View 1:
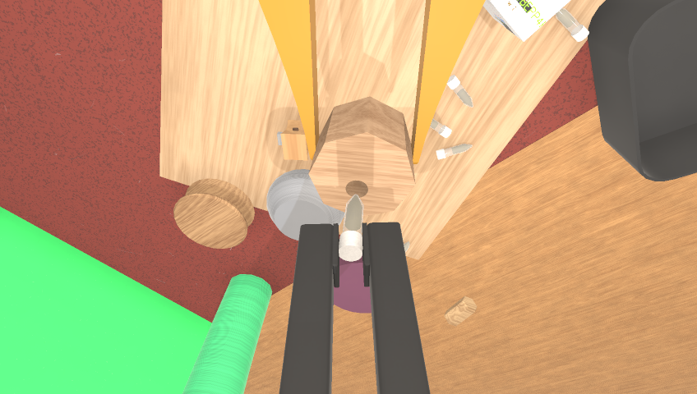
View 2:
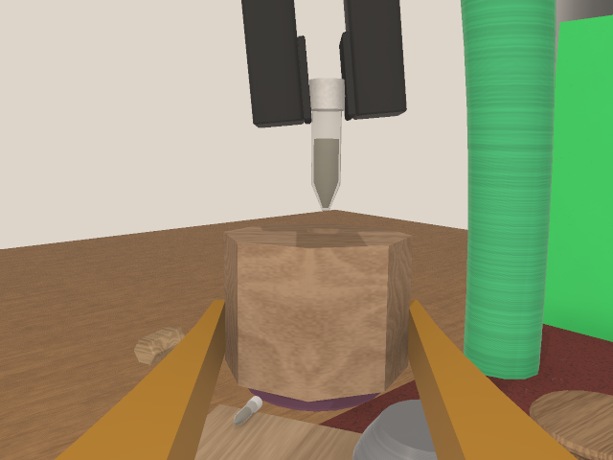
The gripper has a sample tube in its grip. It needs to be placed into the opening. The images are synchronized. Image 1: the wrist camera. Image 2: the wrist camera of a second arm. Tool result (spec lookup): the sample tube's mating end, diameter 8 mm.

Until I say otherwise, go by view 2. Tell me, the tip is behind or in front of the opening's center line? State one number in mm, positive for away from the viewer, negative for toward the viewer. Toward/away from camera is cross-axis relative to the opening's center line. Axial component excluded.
-0.7

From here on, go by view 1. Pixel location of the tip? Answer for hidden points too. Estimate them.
(355, 195)

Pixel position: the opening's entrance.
(356, 189)

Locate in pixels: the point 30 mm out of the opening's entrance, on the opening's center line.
(352, 234)

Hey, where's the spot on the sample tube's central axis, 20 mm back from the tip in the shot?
(352, 226)

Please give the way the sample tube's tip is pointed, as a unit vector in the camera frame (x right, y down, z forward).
[0.08, -0.65, 0.76]

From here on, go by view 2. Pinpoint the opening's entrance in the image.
(324, 230)

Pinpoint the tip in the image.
(325, 210)

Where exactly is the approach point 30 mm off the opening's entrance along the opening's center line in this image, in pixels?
(326, 121)

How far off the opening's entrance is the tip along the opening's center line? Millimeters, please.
5.7 mm

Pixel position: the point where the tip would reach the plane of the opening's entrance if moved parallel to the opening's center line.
(325, 231)

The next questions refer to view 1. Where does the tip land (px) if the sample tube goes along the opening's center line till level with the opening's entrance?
(356, 188)
